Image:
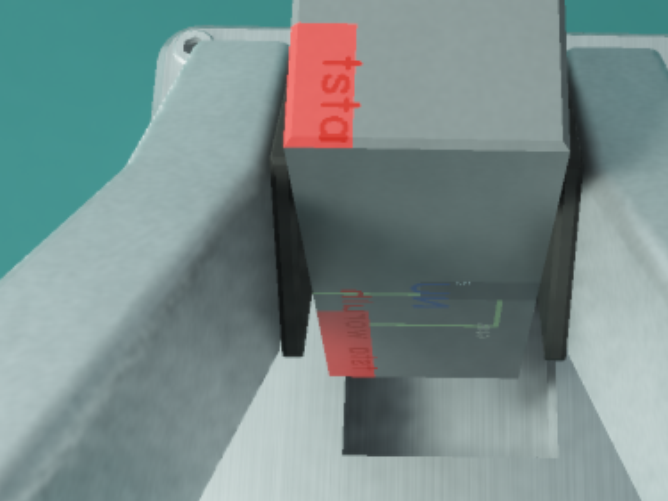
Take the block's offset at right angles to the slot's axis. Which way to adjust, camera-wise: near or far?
Near.
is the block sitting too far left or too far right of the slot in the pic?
too far left
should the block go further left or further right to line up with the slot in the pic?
further right
